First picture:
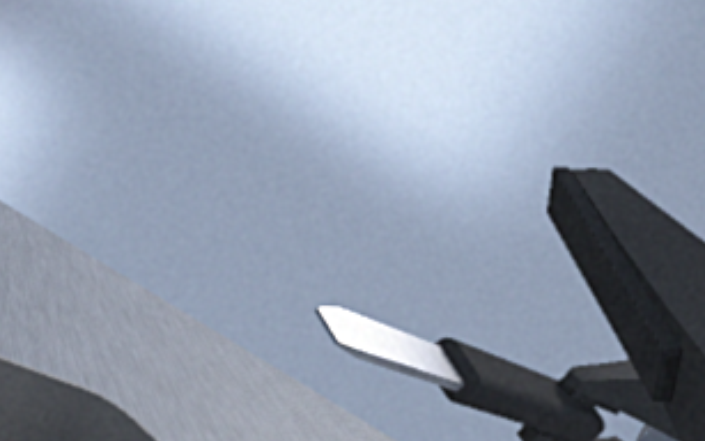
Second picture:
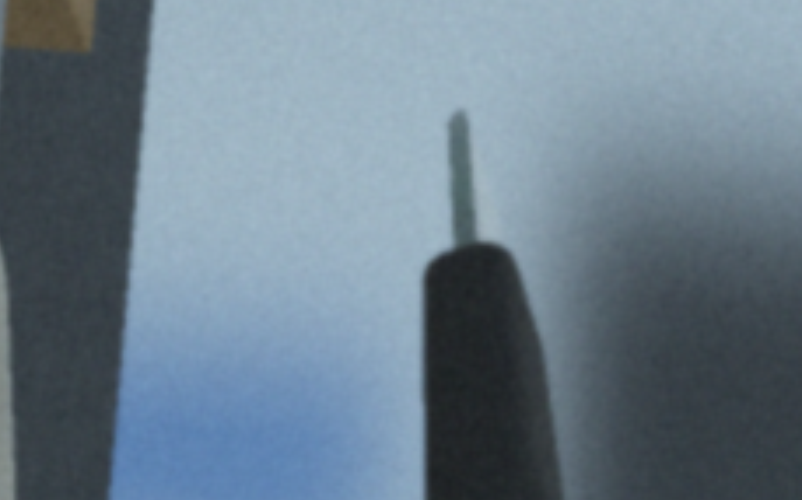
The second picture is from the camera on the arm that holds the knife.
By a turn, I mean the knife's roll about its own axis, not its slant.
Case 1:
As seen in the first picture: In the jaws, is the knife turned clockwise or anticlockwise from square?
Clockwise

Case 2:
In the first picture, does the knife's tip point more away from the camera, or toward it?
Toward
